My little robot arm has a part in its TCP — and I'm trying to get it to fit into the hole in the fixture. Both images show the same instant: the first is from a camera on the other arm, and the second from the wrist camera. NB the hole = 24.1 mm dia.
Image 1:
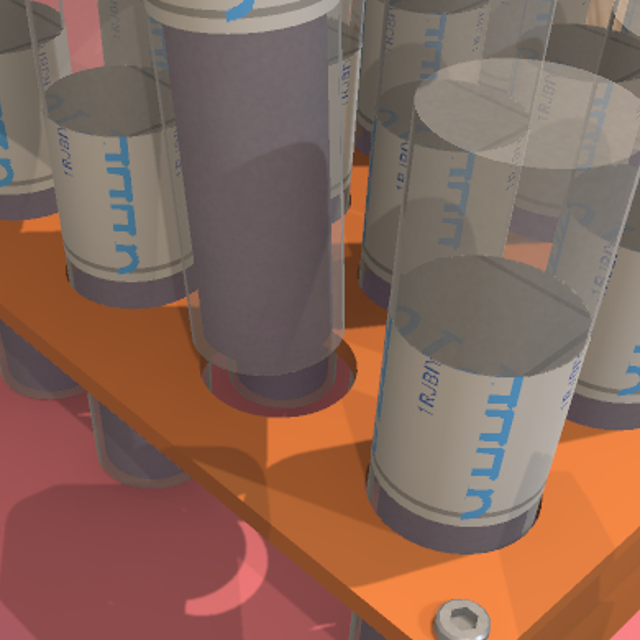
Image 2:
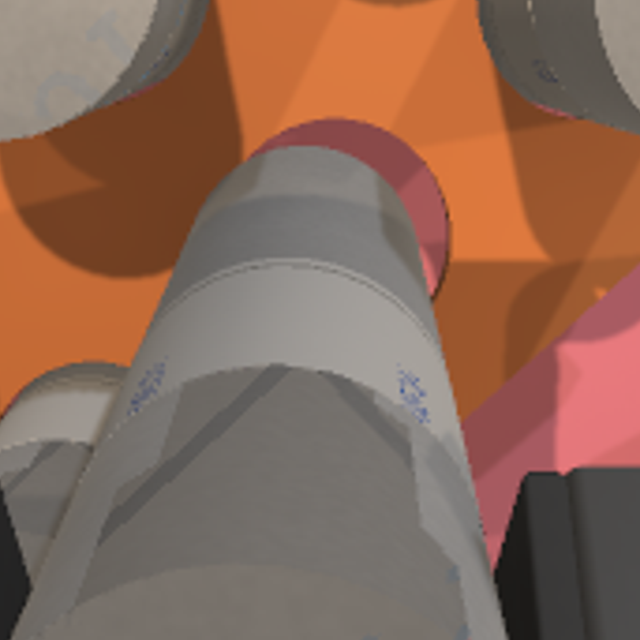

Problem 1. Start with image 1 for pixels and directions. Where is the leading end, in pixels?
(268, 333)

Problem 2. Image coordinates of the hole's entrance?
(278, 364)

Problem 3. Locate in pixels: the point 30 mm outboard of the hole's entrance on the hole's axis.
(282, 185)

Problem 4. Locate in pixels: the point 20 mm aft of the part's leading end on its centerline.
(259, 214)

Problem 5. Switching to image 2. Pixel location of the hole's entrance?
(333, 245)

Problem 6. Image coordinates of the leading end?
(303, 266)

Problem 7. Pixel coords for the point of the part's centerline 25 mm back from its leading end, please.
(296, 335)

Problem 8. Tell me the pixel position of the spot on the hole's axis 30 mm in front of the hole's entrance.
(345, 297)

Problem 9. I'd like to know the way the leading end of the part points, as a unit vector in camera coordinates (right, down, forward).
[0.03, -0.49, 0.87]

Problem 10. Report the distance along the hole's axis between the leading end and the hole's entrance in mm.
3 mm

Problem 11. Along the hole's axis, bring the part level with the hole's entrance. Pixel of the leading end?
(302, 261)

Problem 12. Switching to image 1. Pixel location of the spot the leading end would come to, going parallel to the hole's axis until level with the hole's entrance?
(268, 351)

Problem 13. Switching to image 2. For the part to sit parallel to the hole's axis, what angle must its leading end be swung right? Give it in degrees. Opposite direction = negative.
-2

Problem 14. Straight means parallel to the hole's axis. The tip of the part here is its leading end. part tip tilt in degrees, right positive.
2

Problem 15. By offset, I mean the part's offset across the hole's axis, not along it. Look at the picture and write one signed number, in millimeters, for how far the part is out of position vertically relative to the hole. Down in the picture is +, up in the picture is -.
+2 mm

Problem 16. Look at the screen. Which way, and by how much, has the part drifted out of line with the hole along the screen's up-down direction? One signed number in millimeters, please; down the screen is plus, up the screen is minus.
+2 mm

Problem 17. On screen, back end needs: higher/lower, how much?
Higher, 4°
